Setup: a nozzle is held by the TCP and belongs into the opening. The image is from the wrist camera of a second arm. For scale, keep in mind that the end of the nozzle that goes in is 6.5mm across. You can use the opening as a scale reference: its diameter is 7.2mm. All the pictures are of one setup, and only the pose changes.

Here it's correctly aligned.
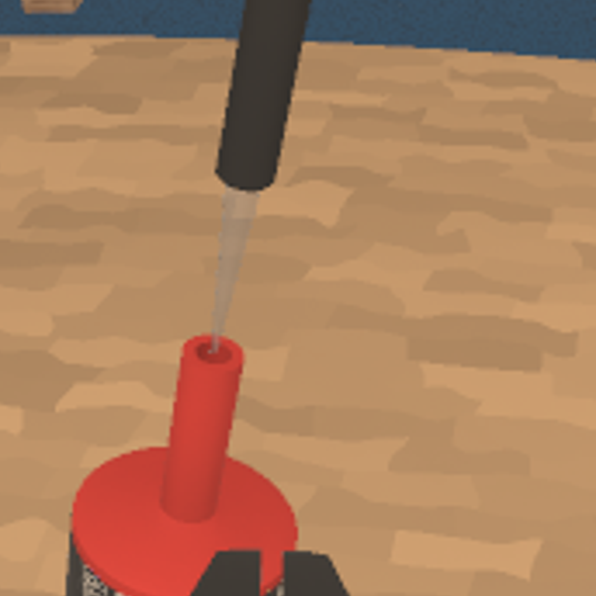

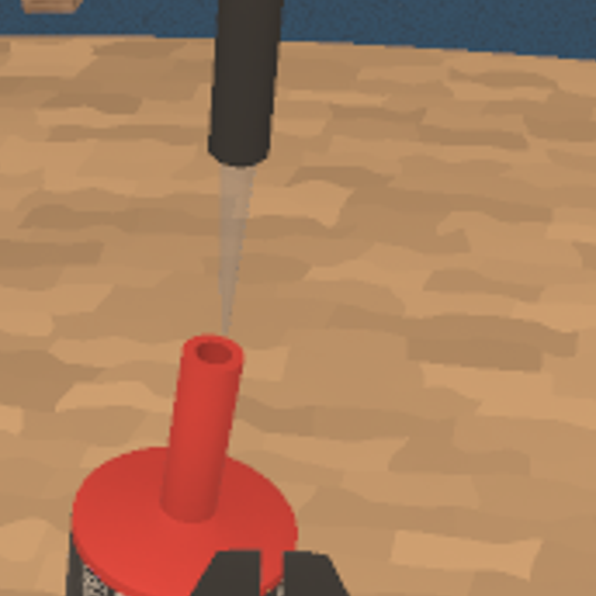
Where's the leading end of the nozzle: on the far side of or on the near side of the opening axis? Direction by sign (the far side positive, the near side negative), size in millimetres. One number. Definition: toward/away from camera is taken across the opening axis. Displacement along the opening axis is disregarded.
+0.3
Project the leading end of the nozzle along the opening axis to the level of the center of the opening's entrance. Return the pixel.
(221, 353)

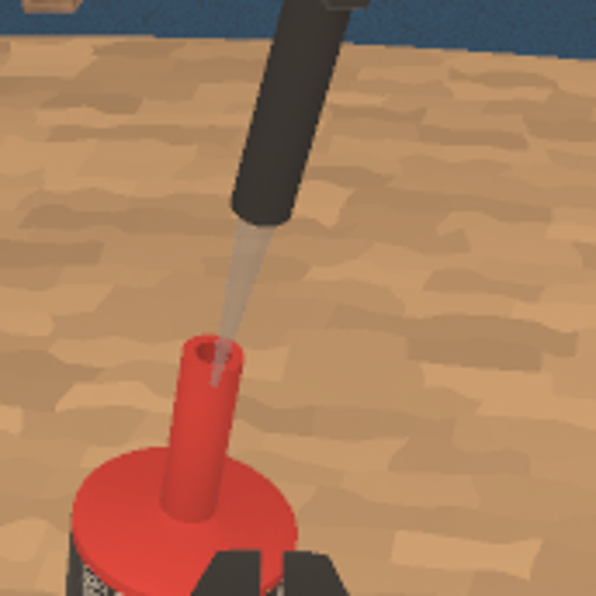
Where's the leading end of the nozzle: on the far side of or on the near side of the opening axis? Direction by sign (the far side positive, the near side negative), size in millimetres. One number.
-10.0
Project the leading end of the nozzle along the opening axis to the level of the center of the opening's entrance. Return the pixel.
(213, 384)

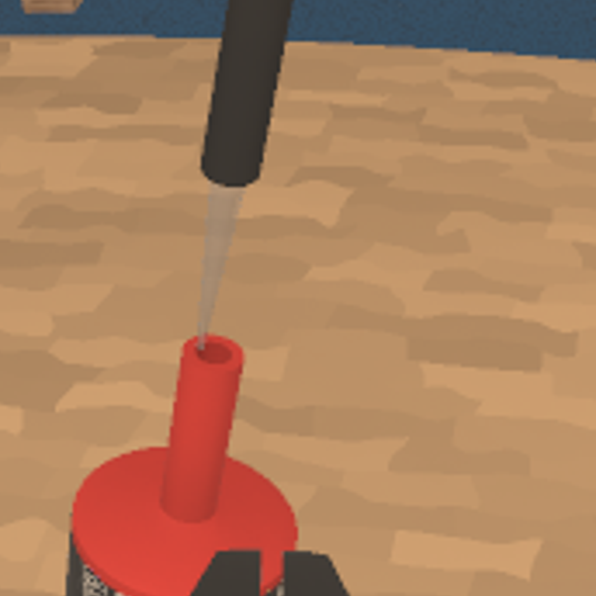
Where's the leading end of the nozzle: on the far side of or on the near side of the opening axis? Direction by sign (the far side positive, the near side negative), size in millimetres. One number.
+0.5
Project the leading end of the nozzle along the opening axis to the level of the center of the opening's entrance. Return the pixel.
(199, 349)
